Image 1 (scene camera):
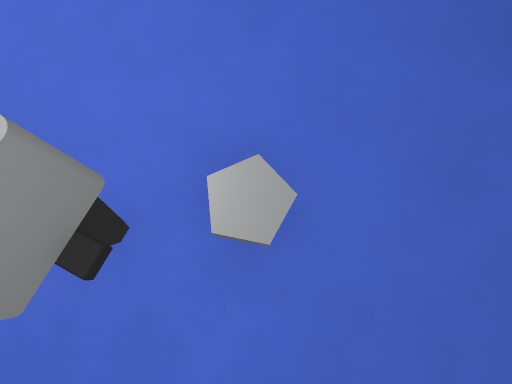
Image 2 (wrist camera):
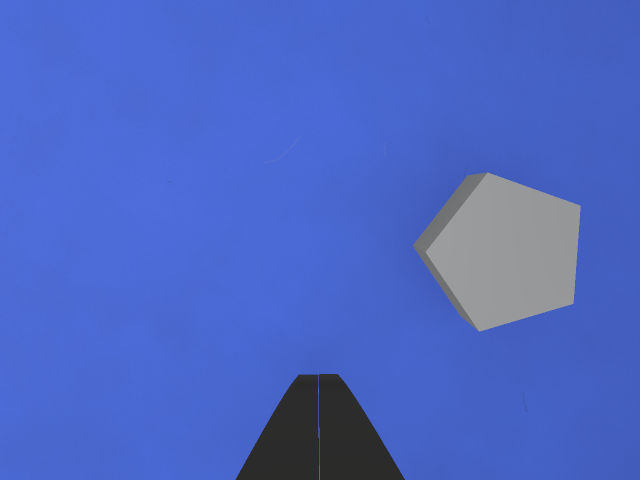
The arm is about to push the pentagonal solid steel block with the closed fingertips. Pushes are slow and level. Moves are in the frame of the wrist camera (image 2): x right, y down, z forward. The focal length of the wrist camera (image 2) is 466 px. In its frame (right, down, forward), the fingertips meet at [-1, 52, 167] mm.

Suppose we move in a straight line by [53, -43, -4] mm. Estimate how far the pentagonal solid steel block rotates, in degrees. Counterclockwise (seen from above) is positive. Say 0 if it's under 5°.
0

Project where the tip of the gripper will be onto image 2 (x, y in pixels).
[469, 266]

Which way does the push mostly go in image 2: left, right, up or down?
right

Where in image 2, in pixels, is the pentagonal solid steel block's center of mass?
[497, 250]

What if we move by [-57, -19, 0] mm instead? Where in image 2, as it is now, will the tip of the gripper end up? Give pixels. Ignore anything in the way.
[159, 332]

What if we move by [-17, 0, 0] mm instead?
[269, 385]
